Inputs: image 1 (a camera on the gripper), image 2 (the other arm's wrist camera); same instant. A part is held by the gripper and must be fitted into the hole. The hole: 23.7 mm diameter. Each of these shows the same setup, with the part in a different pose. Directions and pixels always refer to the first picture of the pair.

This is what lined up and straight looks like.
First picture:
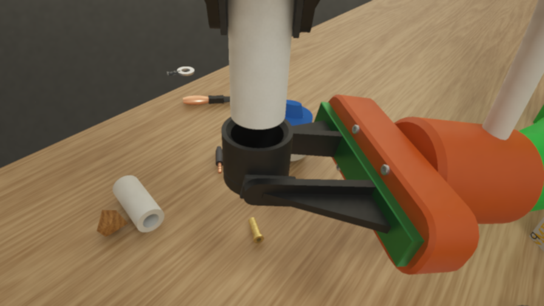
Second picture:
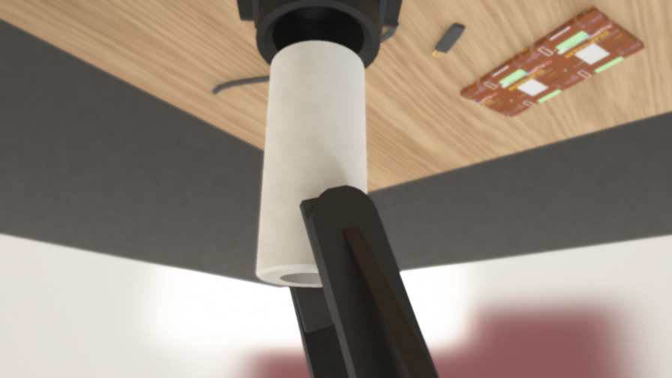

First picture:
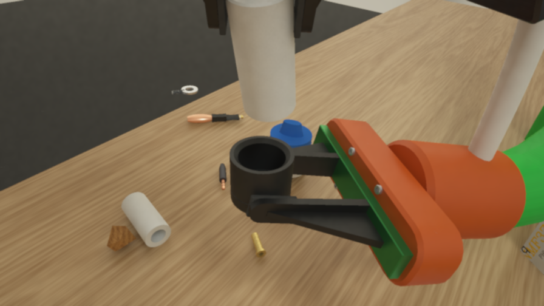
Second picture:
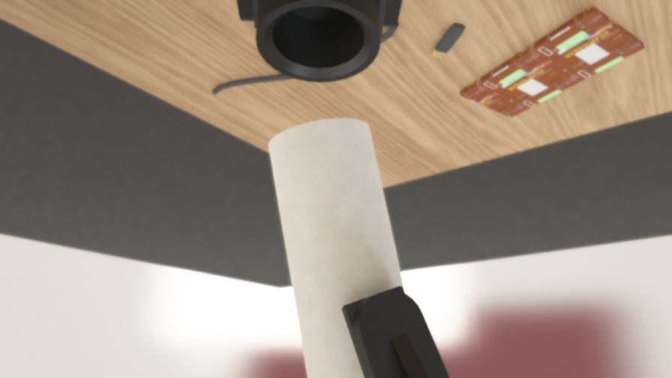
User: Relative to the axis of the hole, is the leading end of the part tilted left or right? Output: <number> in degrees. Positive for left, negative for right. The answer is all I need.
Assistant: -6
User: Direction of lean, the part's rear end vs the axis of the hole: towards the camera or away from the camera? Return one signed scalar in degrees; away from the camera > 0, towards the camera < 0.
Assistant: -14
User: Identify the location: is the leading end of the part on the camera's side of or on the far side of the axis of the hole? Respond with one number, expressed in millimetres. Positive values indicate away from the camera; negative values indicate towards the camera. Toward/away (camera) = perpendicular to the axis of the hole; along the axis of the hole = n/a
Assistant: -0.2
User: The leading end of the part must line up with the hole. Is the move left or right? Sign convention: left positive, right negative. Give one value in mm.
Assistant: +2.4
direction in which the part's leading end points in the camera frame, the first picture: [0.07, 0.65, 0.76]

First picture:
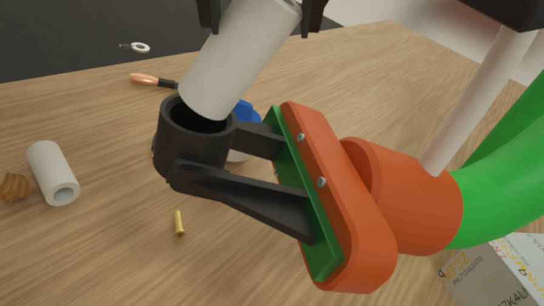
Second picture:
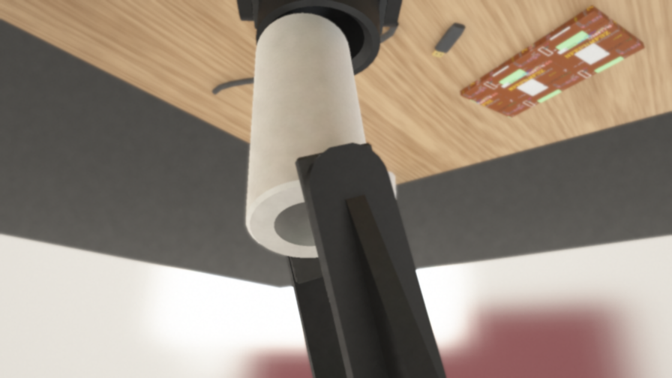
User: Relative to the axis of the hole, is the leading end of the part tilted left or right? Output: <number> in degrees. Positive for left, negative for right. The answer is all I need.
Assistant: +19
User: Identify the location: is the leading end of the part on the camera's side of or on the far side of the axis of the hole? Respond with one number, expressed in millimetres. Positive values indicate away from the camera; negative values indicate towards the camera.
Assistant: +3.9
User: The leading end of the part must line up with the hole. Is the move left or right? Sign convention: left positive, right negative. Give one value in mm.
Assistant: +0.3
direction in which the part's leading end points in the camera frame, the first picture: [-0.60, 0.65, 0.47]

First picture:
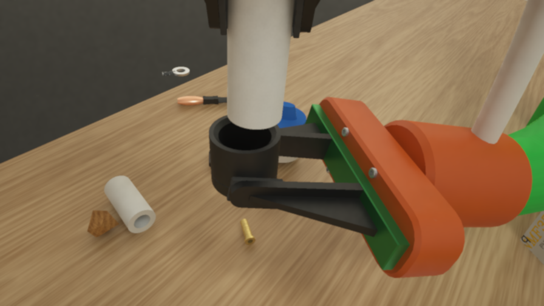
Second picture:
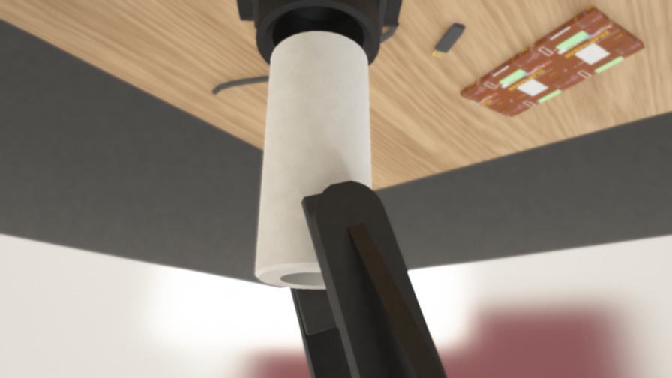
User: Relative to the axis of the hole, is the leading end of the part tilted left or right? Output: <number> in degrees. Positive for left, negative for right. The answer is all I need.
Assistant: +1
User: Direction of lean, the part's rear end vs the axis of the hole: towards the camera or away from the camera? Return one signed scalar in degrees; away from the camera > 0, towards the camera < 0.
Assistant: 0
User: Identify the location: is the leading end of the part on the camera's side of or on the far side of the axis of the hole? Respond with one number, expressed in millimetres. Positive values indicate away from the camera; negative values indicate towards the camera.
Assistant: +0.4
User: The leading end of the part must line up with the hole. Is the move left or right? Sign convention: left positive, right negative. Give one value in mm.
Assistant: +3.9
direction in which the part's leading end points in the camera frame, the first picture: [-0.08, 0.79, 0.61]

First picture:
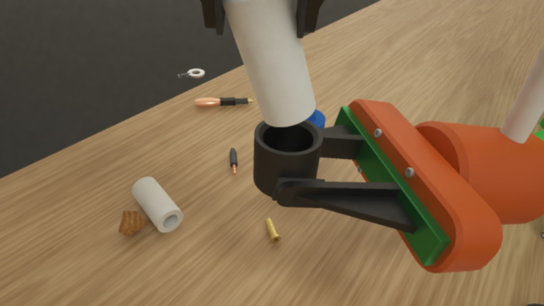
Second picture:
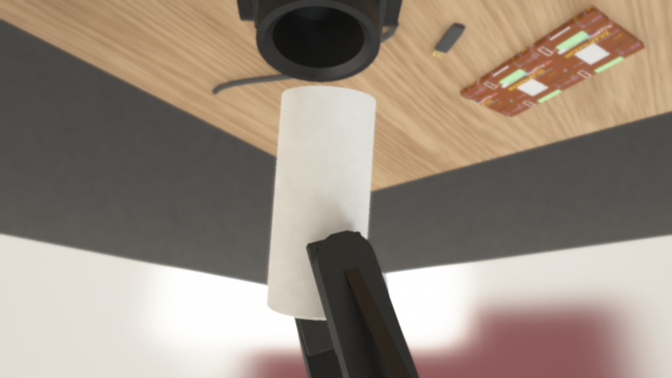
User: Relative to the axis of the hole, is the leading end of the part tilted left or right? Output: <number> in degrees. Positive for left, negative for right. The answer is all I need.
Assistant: -18
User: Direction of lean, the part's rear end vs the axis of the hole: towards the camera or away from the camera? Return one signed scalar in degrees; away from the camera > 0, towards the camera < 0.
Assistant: -3
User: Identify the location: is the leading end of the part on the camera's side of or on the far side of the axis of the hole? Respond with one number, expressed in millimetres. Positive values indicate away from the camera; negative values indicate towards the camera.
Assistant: -3.3
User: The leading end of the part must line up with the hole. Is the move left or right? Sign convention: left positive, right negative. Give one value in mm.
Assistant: -0.8
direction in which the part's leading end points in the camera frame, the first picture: [0.27, 0.74, 0.61]

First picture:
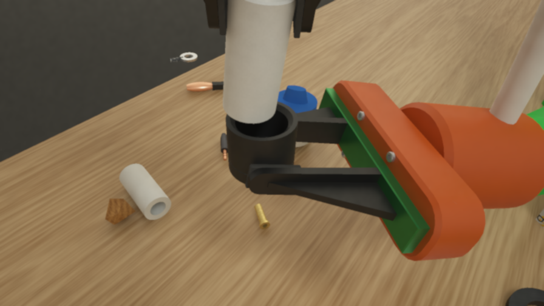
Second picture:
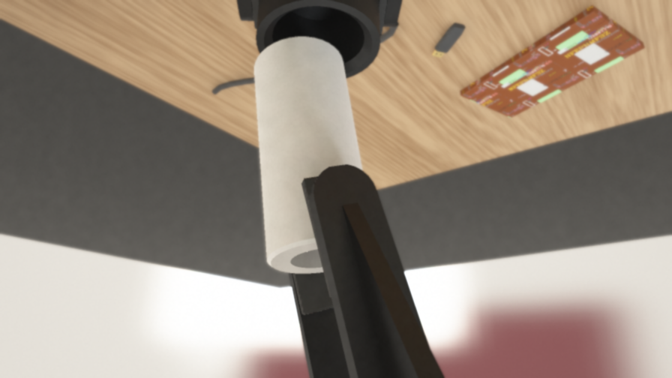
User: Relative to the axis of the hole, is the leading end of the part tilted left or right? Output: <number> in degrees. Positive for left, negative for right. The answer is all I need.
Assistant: +6
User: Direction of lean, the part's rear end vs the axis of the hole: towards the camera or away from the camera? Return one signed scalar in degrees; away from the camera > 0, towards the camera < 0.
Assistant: -7
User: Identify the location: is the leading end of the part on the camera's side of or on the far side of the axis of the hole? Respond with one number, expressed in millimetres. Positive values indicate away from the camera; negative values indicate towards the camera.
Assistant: +3.9
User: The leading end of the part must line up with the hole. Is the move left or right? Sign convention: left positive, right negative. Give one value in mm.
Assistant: -5.4
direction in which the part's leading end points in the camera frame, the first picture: [-0.14, 0.68, 0.72]
